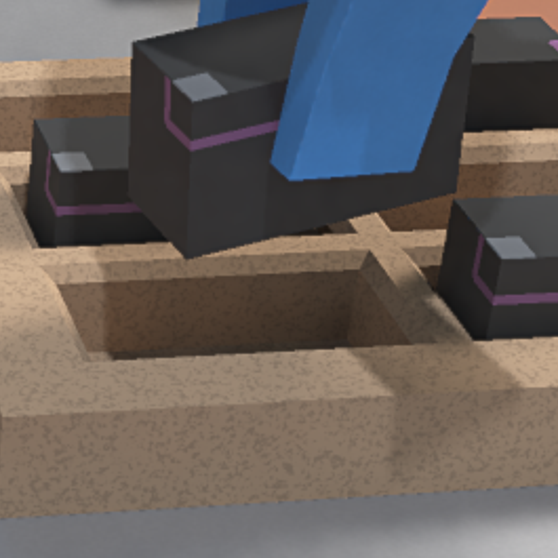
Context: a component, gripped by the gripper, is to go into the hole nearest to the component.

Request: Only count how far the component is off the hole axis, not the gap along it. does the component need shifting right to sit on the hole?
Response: no
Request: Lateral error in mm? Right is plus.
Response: 5 mm
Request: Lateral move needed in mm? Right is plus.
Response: -5 mm
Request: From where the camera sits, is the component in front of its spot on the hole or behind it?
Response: behind
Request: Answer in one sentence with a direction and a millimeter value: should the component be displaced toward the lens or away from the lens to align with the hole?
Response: It should be displaced 2 mm toward the lens.
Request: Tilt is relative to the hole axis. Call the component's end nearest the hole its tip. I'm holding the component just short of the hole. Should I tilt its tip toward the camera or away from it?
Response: Toward the camera.
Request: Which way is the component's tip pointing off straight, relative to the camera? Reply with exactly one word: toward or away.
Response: away
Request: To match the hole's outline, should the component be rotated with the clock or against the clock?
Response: with
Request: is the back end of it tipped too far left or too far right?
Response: left
